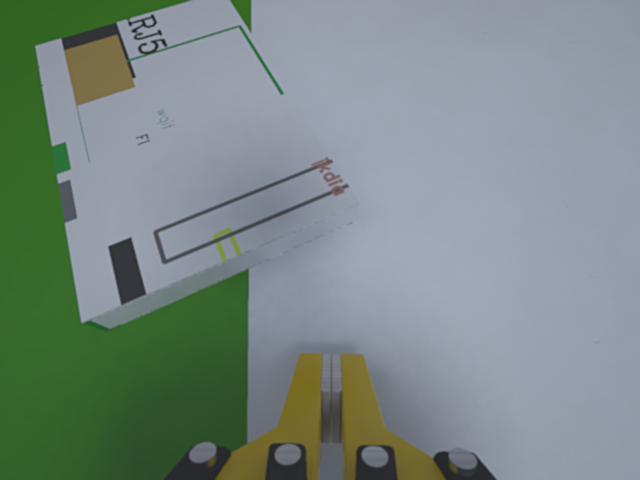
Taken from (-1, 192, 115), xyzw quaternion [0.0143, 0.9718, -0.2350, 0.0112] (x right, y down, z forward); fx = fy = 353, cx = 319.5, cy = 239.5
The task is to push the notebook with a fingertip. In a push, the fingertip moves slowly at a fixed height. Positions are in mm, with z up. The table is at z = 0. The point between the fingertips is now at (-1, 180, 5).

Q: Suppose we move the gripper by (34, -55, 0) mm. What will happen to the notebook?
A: It slides along with almost no turn.
